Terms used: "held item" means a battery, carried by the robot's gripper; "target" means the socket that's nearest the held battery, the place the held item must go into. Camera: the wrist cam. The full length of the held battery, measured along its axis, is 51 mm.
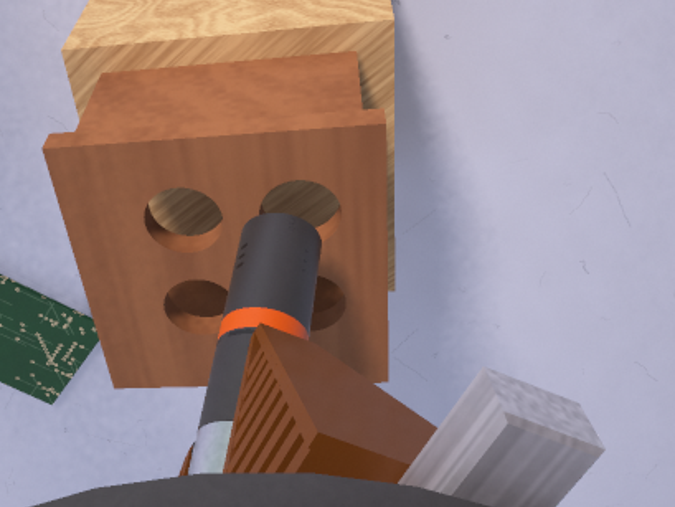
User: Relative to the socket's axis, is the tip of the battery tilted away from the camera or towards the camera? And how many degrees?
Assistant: 13 deg towards

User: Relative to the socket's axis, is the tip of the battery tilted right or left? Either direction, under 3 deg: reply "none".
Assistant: right

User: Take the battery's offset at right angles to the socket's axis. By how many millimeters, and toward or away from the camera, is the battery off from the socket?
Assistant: 0.9 mm away from the camera.

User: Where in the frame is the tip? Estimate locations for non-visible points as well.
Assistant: [281, 238]

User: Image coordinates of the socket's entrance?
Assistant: [300, 214]

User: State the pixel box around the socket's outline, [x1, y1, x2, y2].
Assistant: [259, 180, 341, 246]

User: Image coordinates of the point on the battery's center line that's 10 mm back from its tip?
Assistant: [273, 283]

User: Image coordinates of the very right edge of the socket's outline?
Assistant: [341, 215]

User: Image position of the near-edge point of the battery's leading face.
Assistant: [281, 211]

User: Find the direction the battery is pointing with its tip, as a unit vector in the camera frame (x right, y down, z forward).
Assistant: [0.19, -0.77, 0.61]

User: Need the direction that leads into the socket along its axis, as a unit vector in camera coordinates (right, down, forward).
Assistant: [0.10, -0.61, 0.78]

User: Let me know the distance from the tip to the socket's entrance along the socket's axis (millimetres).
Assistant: 6.1

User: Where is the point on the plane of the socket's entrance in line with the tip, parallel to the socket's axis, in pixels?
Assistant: [282, 218]

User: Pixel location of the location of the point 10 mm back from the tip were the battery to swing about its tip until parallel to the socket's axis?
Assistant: [279, 274]

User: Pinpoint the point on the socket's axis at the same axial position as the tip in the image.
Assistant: [299, 234]
